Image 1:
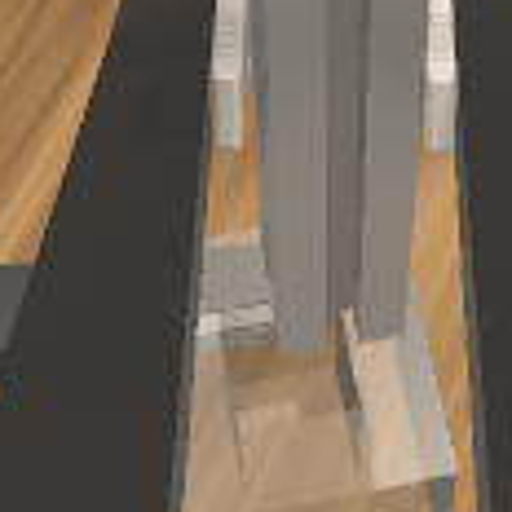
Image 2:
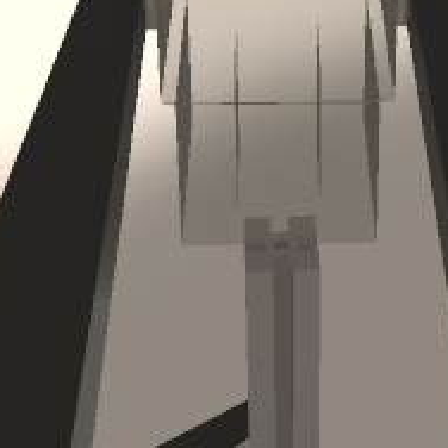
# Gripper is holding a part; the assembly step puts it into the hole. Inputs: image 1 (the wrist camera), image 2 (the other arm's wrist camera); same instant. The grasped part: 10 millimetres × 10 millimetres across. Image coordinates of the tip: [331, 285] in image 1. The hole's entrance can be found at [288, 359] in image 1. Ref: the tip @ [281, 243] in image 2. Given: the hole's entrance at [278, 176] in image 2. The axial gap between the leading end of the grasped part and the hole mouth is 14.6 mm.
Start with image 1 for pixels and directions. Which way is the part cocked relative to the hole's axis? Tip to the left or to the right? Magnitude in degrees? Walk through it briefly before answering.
Tip at [331, 285]
30 mm back along its center line: [332, 130]
If it were straight, that would be at [332, 130]
The difference has a component of 0.2 px to the right
At about 14.24 px/mm, that's 0.2 / 14.24 = 0.0 mm
Its tail end leans asin(0.0 / 30) = 0° that way
Answer: 0°
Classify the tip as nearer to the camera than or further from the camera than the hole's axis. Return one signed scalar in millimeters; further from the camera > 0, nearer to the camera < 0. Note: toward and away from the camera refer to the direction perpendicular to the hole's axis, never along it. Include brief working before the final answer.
Image 1: tip at [331, 285], hole at [288, 359]
Image 2: tip at [281, 243], hole at [278, 176]
Let g be the gap along the axis, d the offset away from image 1's camera, and s the offset to the right in image 1
s ≈ 3.6 mm
In image 1 it looks 5.5 mm out along the axis: 0.32 g + 0.95 d - 0.02 s = 5.5
In image 2 it looks 8.6 mm out along the axis: 0.76 g - 0.13 d - 0.64 s = 8.6
Solving: g = 14.5 mm, d = 1.0 mm
Answer: 1.0
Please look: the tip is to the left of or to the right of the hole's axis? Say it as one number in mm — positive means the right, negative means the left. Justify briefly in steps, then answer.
Tip at [331, 285], hole at [288, 359]
Gap along the axis ≈ 14.6 mm
Pushed straight in, it lands at [330, 347]
Its miss has a component of 42.4 px to the right
Scale that way ≈ 11.82 px/mm
Offset = 42.4 / 11.82 = 3.6 mm
Answer: 3.6
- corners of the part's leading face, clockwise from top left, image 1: [259, 235], [381, 215], [404, 336], [279, 357]
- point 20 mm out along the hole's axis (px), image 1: [285, 273]
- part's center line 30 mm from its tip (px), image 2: [282, 404]
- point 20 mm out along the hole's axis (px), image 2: [279, 294]
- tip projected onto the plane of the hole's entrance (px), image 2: [280, 157]
